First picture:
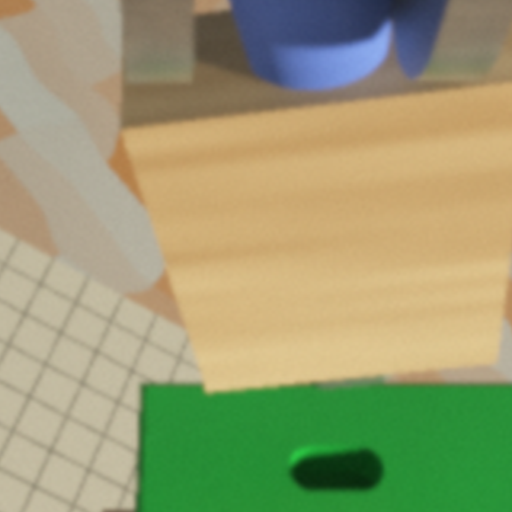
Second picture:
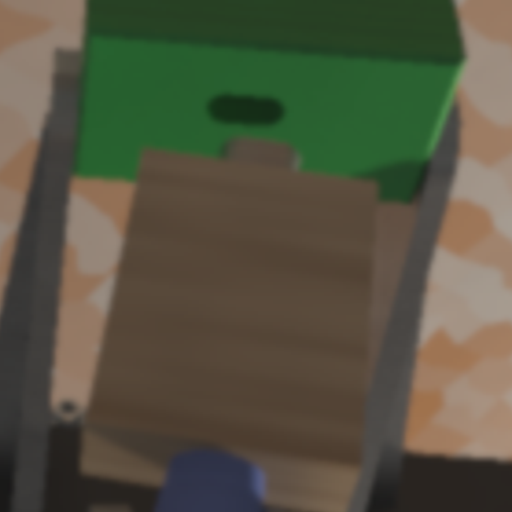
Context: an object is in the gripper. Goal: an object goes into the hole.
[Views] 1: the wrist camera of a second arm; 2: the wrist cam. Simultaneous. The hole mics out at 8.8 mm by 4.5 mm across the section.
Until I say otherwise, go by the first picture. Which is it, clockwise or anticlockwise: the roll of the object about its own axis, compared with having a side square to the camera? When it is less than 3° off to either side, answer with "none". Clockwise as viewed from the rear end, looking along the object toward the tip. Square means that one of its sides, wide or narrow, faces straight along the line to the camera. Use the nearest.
none
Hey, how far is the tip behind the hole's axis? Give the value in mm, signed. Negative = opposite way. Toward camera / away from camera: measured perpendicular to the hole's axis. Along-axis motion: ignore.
4.5
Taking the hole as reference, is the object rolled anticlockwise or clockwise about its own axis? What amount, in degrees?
anticlockwise, 2°
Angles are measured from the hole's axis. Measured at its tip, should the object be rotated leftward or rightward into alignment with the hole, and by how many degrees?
Leftward, 7°
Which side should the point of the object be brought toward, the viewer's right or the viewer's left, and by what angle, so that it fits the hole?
The viewer's left, 7°
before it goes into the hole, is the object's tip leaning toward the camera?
no
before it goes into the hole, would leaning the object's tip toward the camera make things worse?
no
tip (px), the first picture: x=348, y=367
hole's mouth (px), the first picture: x=336, y=468
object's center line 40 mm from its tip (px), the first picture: x=316, y=42
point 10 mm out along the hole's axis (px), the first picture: x=346, y=420
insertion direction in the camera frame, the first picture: [0.00, 0.51, 0.86]
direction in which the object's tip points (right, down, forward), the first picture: [0.14, 0.50, 0.86]
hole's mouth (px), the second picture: x=245, y=110
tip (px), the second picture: x=260, y=152
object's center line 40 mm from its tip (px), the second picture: x=215, y=476
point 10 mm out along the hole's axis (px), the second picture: x=248, y=174
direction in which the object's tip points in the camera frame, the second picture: [0.18, -0.76, 0.63]
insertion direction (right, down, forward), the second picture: [0.04, -0.77, 0.64]
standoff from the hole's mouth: 11.2 mm
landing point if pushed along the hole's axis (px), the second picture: x=255, y=80
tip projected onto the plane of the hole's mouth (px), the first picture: x=338, y=424
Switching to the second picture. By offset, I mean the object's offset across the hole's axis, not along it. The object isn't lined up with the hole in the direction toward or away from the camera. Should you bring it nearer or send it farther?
Farther
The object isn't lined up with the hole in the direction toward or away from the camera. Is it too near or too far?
Too near
